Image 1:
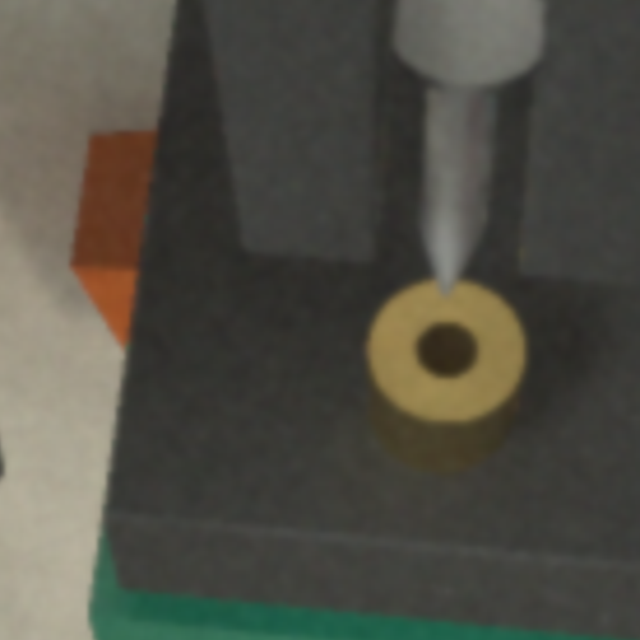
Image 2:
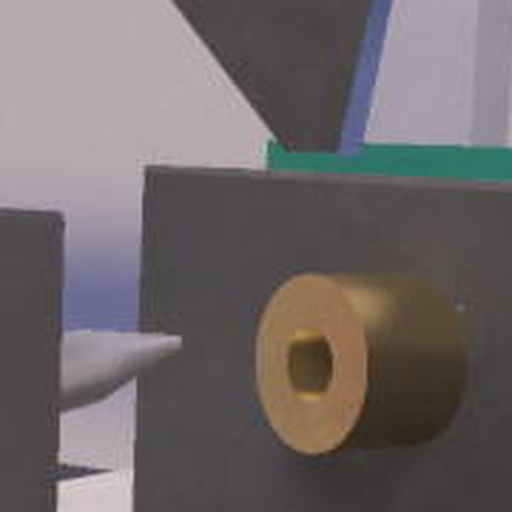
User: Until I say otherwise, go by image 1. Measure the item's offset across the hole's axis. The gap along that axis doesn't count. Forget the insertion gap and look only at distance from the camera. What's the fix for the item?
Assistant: Move it away from the camera.

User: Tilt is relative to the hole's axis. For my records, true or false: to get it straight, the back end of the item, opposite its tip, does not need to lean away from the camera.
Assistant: True

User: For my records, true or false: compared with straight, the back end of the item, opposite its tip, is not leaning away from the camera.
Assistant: False
